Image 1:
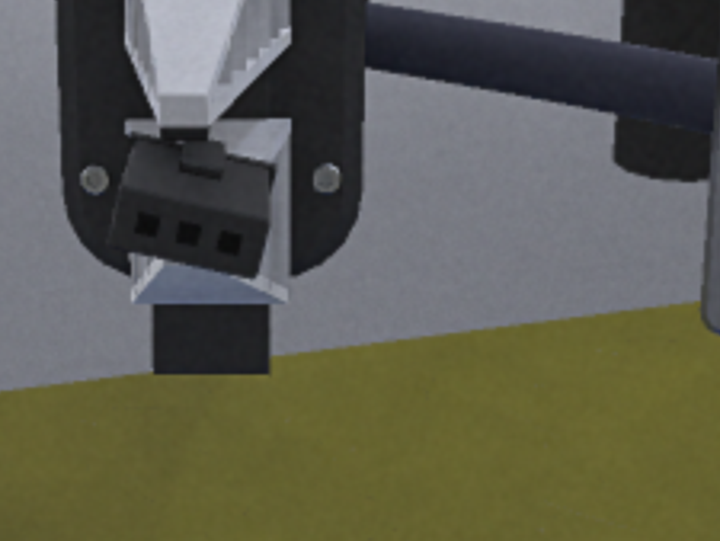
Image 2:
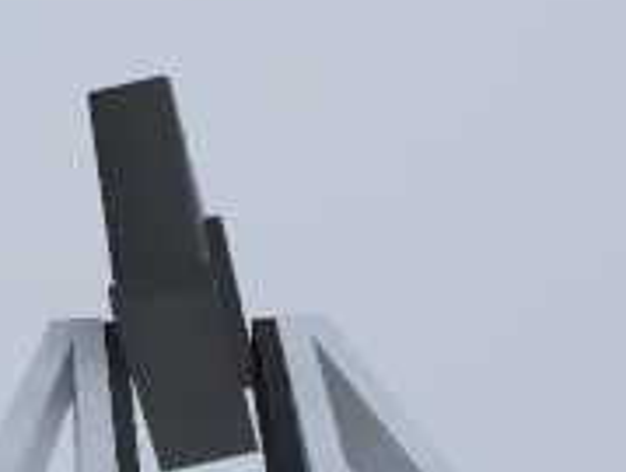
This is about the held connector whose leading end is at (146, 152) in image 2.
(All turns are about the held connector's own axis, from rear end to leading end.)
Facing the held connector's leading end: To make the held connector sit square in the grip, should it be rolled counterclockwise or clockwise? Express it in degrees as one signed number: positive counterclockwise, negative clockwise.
+13
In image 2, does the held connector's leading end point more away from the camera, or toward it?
away
